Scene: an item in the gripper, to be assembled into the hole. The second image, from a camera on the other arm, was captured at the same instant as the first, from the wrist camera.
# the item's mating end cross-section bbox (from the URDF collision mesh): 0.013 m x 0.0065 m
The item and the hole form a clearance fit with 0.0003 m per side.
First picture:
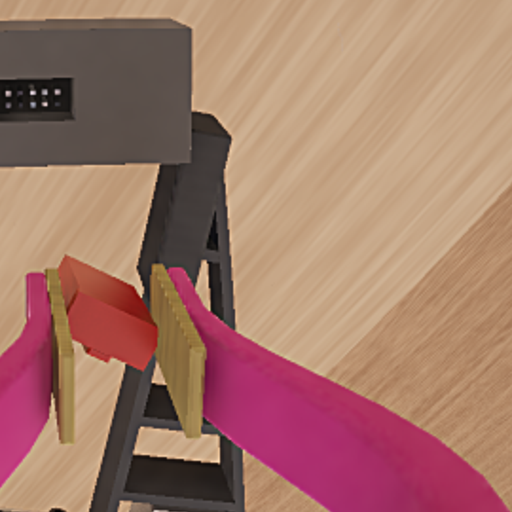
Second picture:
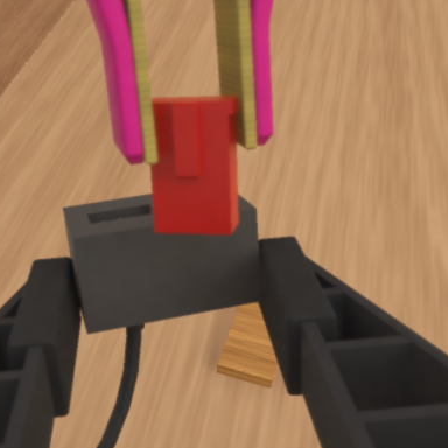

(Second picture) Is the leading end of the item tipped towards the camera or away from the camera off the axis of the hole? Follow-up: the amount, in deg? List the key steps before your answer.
If it were straight, the item would be seen about 71° from end-on
It's seen about 73° from end-on
Its back end leans 73 - 71 = 2° away from the camera, so its leading end points towards the camera
Answer: towards, 2°

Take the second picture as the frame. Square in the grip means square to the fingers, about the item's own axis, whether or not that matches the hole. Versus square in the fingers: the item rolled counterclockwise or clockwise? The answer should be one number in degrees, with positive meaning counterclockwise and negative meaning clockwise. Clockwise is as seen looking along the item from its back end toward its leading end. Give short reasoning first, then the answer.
Across its leading end, its midline runs from (160, 228) to (235, 230)
Square in the fingers, that would run from (159, 233) to (233, 224)
So it's rolled about 28° clockwise
Answer: -28

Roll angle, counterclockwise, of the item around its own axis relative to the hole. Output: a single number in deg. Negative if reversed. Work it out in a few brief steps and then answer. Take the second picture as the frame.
Across its leading end, its midline runs from (160, 228) to (235, 230)
Matched to the hole, that would run from (159, 233) to (233, 224)
So it's rolled about 28° clockwise
Answer: -28

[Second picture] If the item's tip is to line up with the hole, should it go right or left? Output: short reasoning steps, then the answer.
Leading end at (197, 229), hole at (120, 213)
Gap along the axis ≈ 4.7 mm
Pushed straight in, it lands at (199, 255)
Its miss has a component of 72.7 px right
Scale that way ≈ 5.27 px/mm
Offset = 72.7 / 5.27 = 13.8 mm
Answer: left

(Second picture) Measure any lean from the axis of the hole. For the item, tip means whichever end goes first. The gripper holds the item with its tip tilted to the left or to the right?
The tip is tilted to the left.

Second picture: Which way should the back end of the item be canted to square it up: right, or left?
It should be canted left.

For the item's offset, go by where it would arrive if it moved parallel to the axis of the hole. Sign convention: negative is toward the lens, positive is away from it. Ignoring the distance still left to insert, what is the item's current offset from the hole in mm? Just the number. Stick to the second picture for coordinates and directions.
-28.7

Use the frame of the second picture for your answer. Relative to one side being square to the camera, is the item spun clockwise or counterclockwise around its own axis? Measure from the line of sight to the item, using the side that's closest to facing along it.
clockwise
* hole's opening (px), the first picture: (33, 100)
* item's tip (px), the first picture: (90, 286)
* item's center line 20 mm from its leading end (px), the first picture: (110, 328)
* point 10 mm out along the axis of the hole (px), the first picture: (36, 110)
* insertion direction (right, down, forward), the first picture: [-0.03, -0.37, 0.93]
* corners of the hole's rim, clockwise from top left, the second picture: (86, 214), (149, 204), (156, 213), (90, 223)
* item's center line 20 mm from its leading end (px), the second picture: (191, 108)
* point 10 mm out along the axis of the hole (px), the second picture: (114, 167)
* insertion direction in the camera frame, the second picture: [0.10, 0.93, 0.36]
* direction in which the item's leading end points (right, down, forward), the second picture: [0.06, 0.94, 0.33]
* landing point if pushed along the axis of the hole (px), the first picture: (88, 277)

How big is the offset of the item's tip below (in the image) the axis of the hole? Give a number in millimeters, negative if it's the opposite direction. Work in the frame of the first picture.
30.4

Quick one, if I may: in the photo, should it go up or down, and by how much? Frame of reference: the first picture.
Up, 30.4 mm
